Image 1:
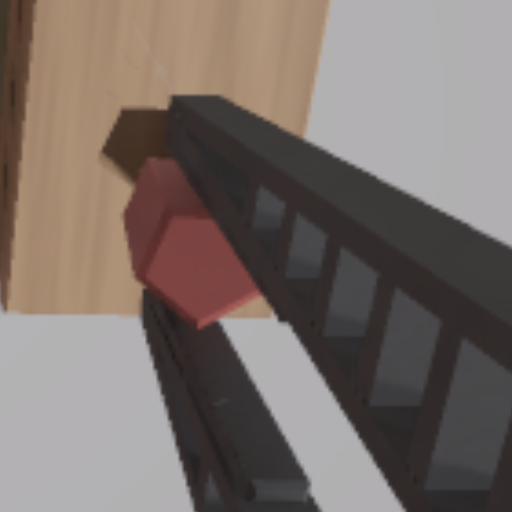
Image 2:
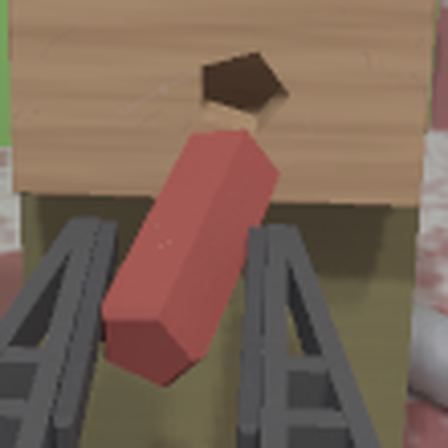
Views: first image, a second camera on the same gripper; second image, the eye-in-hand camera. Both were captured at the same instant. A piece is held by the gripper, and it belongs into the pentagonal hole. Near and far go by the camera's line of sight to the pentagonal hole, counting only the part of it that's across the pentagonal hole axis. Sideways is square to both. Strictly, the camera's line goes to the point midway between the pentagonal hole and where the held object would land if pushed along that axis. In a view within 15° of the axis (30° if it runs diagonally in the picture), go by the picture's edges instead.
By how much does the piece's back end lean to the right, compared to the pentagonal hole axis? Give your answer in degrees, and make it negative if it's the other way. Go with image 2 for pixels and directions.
-14

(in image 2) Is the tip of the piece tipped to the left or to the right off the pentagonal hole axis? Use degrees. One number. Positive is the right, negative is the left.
14

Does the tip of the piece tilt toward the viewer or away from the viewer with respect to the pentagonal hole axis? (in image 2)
toward

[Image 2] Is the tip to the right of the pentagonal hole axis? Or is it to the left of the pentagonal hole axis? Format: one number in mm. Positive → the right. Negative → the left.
-0.3
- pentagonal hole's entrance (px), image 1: (147, 147)
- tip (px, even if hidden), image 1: (176, 202)
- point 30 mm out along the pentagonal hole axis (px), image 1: (232, 286)
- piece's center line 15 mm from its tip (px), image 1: (190, 234)
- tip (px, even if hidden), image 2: (233, 159)
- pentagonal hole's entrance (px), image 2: (241, 93)
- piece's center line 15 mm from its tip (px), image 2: (186, 259)
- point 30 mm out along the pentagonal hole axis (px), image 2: (230, 235)
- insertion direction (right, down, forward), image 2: [0.00, -0.30, 0.96]
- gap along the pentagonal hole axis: 14.3 mm
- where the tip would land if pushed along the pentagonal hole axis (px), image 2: (238, 99)
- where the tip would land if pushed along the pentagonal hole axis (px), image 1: (141, 144)

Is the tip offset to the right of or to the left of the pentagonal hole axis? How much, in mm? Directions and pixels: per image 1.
0.4 mm left
